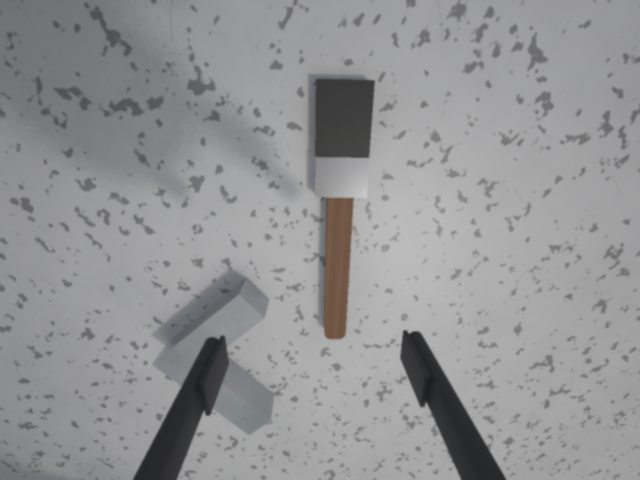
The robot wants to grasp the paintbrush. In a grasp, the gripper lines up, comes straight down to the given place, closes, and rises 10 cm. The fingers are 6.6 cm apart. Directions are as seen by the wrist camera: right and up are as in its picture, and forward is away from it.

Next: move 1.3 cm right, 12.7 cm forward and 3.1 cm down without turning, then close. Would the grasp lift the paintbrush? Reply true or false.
true

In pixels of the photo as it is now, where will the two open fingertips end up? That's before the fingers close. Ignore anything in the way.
(294, 326) and (372, 323)

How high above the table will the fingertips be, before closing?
0.5 cm

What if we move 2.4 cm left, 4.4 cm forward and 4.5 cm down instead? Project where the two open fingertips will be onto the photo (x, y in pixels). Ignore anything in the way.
(209, 400) and (332, 395)

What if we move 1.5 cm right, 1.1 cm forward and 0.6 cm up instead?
(272, 323) and (428, 319)

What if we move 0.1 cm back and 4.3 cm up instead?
(226, 235) and (401, 232)

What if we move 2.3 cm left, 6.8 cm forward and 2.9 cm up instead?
(227, 260) and (333, 257)

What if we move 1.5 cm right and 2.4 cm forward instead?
(276, 328) and (417, 324)

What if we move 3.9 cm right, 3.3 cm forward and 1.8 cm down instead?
(327, 359) and (457, 355)

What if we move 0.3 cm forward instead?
(230, 346) and (398, 340)

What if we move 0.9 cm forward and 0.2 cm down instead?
(235, 346) and (394, 341)
